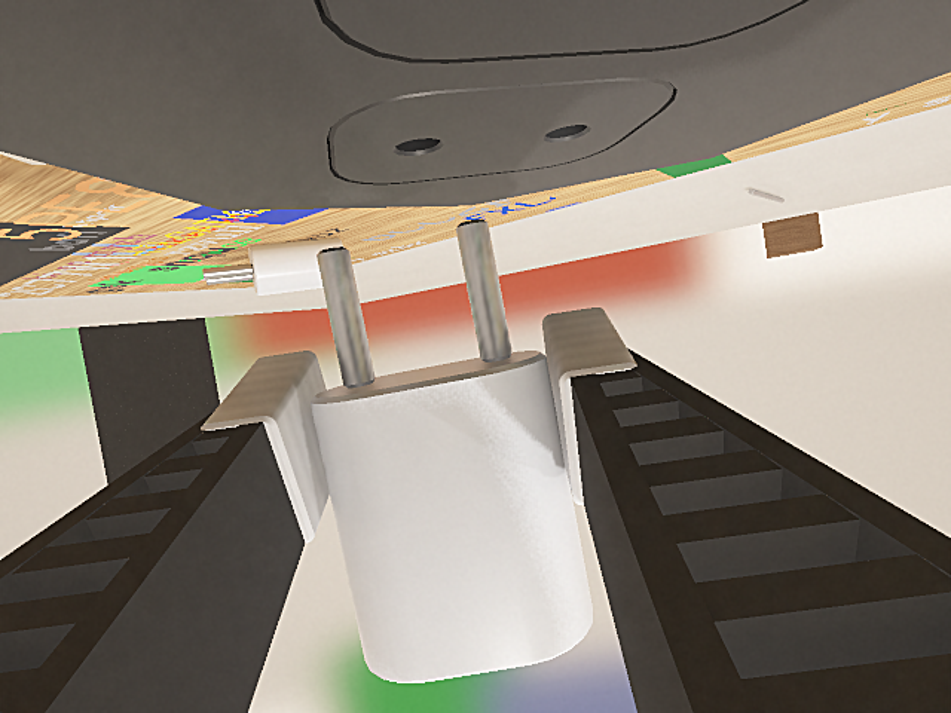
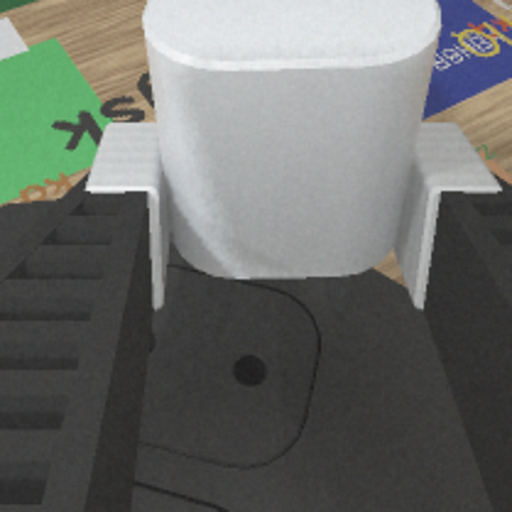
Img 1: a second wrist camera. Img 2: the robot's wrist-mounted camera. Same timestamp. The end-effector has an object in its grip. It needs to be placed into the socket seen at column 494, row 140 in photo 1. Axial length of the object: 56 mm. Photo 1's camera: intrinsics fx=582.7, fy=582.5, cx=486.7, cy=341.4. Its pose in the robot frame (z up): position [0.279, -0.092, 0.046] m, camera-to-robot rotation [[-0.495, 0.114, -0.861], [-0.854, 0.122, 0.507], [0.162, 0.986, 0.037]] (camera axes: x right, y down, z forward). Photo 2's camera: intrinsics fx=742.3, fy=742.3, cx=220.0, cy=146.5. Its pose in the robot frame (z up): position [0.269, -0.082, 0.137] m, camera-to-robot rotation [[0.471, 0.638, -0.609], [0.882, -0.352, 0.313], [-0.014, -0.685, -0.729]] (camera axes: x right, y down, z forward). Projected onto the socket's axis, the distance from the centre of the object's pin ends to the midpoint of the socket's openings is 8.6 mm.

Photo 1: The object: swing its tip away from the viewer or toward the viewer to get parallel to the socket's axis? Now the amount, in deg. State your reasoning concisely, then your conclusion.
If it were straight, the object would be seen about 81° from end-on
It's seen about 82° from end-on
Its rear end leans 82 - 81 = 1° away from the viewer, so its tip points toward the viewer
Final answer: away, 1°

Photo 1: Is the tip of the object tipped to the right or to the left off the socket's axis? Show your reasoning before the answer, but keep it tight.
Tip at (401, 235)
50 mm back along its center line: (472, 592)
If it were straight, that would be at (462, 598)
The difference has a component of 9.6 px to the right
At about 7.27 px/mm, that's 9.6 / 7.27 = 1.3 mm
Its rear end leans asin(1.3 / 50) = 1° that way, so its tip points to the left
Final answer: left

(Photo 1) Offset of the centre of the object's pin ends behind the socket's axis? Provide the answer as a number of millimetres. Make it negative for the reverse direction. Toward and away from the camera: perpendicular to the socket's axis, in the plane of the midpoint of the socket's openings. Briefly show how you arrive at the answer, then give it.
Photo 1: tip at (401, 235), socket at (494, 140)
Photo 2: tip at (280, 296), socket at (193, 354)
Let g be the gap along the axis, d the offset away from photo 1's camera, and s the offset to the right in photo 1
s ≈ -13.8 mm
In photo 1 it looks 9.7 mm out along the axis: 0.96 g + 0.28 d + 0.03 s = 9.7
In photo 2 it looks 7.6 mm out along the axis: 0.47 g + 0.87 d + 0.15 s = 7.6
Solving: g = 8.7 mm, d = 6.4 mm
Final answer: 6.4

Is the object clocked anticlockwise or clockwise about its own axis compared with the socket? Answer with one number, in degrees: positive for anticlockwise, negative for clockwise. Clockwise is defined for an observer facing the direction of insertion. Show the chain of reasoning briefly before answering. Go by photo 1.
Across its tip, its midline runs from (317, 252) to (486, 219)
Matched to the socket, that would run from (312, 249) to (484, 222)
So it's rolled about 16° anticlockwise
Final answer: 16

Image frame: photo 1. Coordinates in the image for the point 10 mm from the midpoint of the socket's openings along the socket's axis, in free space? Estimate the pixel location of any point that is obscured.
(507, 221)

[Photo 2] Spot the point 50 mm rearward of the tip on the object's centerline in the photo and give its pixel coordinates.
(288, 48)

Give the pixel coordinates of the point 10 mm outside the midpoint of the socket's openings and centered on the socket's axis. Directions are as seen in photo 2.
(191, 323)

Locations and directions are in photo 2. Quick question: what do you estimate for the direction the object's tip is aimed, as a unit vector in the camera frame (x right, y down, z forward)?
[0.04, 0.70, 0.71]

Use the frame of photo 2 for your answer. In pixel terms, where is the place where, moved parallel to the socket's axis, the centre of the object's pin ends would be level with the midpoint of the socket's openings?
(278, 324)

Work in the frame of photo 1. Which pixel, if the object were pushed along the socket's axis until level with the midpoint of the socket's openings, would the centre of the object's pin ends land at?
(390, 171)

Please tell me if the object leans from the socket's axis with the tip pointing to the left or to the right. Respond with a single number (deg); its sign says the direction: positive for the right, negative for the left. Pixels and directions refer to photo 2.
1

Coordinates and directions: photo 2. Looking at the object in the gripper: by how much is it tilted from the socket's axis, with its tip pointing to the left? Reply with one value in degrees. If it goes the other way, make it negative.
-1
